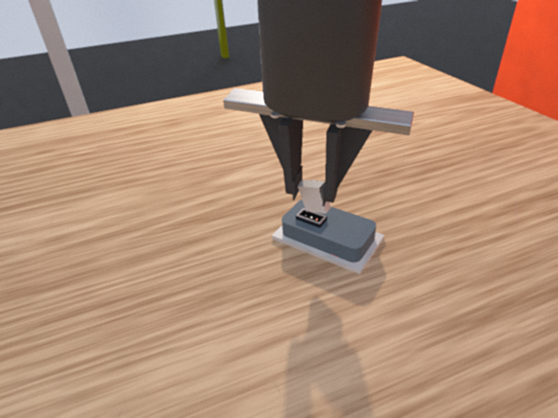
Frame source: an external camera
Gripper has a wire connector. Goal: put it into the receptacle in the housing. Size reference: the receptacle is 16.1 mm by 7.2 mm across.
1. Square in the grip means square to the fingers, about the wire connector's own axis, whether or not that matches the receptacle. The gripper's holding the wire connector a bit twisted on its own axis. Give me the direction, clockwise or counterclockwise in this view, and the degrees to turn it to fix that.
Counterclockwise, 16°

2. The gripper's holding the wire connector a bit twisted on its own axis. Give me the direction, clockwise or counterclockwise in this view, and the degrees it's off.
Clockwise, 16°

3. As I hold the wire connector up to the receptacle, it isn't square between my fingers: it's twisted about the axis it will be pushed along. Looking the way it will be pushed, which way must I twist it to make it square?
Counterclockwise

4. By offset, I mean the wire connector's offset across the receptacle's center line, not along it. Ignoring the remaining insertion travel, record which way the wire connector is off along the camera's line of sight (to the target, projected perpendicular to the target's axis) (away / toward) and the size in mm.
Toward, 4.9 mm

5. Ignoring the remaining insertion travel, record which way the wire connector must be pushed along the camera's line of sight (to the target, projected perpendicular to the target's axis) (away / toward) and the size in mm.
Away, 4.9 mm

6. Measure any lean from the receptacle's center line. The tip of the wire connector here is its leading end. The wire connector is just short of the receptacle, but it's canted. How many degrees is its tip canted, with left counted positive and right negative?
-15°

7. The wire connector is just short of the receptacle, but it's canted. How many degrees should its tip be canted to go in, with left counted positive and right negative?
+15°

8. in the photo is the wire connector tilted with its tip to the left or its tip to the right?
right

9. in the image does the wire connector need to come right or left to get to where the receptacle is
left
